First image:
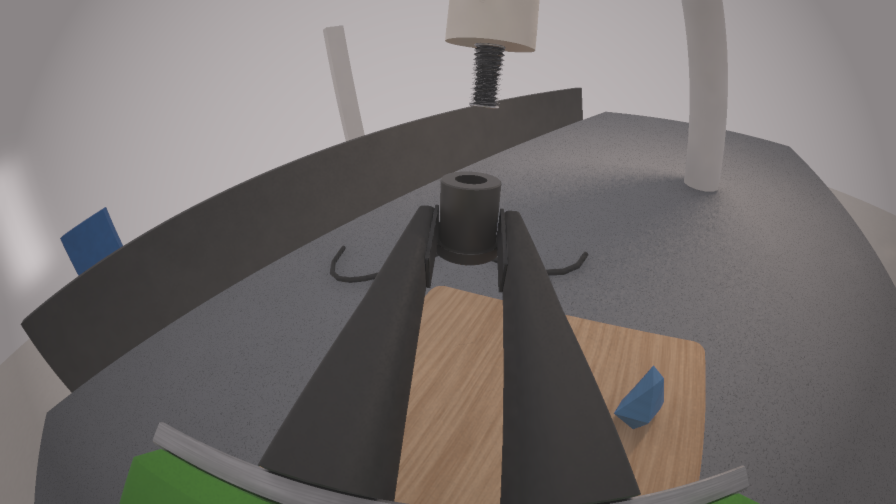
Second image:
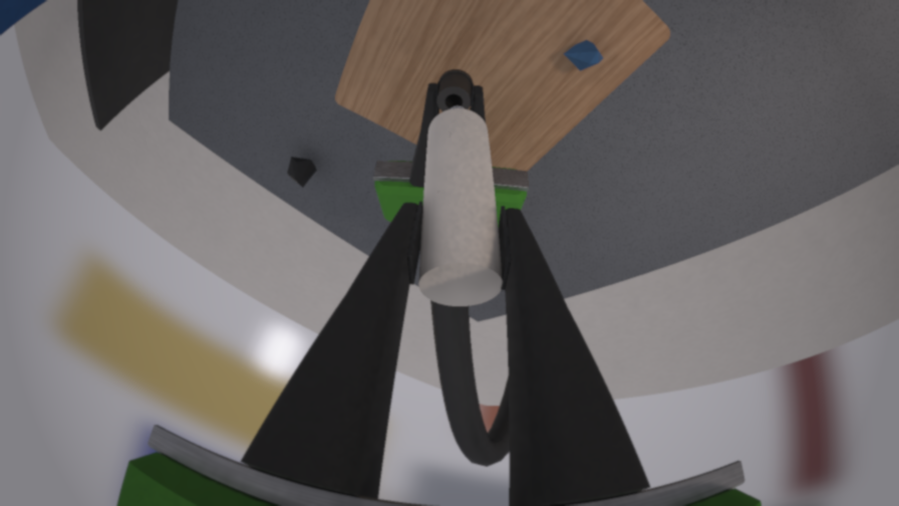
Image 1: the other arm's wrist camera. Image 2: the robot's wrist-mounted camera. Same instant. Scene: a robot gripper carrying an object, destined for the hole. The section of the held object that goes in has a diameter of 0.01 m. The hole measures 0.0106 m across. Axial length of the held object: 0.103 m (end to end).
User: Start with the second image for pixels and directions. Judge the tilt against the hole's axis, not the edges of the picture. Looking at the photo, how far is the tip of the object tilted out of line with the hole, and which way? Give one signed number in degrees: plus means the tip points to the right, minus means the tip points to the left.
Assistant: -3.1°
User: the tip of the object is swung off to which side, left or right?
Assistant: left
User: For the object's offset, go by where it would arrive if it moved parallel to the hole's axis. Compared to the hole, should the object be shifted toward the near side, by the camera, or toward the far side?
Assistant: Toward the far side, 5.0 mm.
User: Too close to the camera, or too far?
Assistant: Too close.
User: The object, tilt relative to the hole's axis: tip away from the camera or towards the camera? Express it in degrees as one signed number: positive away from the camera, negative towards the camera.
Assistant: 0.3
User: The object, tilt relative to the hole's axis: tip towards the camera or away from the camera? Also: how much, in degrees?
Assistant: 0.3° away
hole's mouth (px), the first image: (471, 179)
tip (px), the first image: (483, 106)
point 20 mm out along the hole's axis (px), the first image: (474, 117)
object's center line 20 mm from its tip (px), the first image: (490, 46)
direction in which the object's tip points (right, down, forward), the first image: [-0.08, 0.87, 0.49]
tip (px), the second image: (457, 113)
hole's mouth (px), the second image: (453, 101)
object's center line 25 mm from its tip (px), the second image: (458, 139)
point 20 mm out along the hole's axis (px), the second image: (451, 118)
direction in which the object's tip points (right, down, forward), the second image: [0.01, -0.80, 0.60]
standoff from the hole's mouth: 0.0233 m
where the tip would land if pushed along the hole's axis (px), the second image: (459, 94)
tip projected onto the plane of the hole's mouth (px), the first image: (479, 175)
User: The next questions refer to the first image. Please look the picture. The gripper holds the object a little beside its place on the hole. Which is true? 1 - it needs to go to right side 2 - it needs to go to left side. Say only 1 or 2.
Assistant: 2
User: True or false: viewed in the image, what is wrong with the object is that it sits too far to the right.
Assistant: True
